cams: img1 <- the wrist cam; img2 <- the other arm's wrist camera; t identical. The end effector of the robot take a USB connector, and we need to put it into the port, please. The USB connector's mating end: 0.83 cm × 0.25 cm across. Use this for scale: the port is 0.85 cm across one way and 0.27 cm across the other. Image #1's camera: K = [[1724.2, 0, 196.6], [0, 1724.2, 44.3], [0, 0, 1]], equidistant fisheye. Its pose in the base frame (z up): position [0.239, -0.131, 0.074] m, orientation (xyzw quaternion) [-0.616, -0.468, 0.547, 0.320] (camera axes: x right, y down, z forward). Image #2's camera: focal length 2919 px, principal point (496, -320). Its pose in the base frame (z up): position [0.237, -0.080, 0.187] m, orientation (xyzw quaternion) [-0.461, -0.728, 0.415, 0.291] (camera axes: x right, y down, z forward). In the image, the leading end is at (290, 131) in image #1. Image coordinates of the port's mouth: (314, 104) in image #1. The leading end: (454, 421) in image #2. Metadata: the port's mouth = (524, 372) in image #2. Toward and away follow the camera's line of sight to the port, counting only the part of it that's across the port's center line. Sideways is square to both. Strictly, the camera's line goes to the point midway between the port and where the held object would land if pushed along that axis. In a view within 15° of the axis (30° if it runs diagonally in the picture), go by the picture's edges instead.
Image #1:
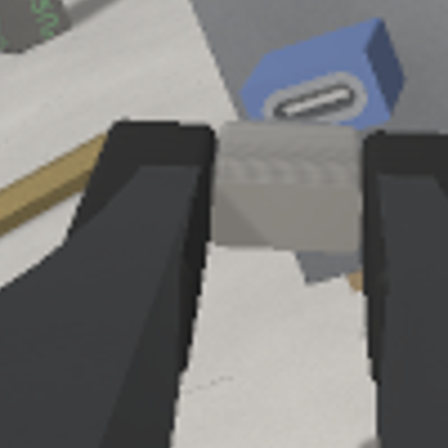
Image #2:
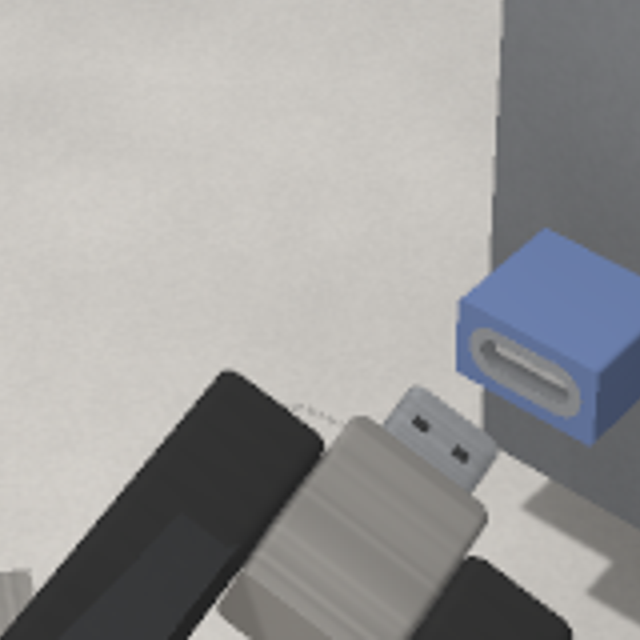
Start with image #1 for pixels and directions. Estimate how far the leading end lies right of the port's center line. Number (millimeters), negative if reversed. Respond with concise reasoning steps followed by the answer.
Leading end at (290, 131), port at (314, 104)
Gap along the axis ≈ 8.1 mm
Pushed straight in, it lands at (306, 102)
Its miss has a component of 8.1 px left
Scale that way ≈ 10.3 px/mm
Offset = 8.1 / 10.3 = 0.8 mm
=> -0.8
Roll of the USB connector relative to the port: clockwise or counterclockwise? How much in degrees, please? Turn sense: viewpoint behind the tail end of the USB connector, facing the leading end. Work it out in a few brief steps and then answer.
Across its leading end, its midline runs from (246, 129) to (334, 133)
Matched to the port, that would run from (249, 146) to (331, 115)
So it's rolled about 24° clockwise
=> 24° clockwise
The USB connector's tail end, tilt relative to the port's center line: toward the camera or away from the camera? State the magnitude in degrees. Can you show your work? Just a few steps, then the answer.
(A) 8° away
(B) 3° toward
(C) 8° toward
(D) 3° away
If it were straight, the USB connector would be seen about 24° from end-on
It's seen about 16° from end-on
Its tail end leans 24 - 16 = 8° toward the camera, so its leading end points away from the camera
=> C
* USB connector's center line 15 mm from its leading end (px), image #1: (288, 180)
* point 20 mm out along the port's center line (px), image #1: (271, 182)
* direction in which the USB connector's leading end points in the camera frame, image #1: [0.06, -0.23, 0.97]
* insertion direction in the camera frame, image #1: [0.25, -0.30, 0.92]
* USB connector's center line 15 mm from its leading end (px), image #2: (360, 552)
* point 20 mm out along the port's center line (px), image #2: (359, 520)
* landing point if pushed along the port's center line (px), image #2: (518, 363)
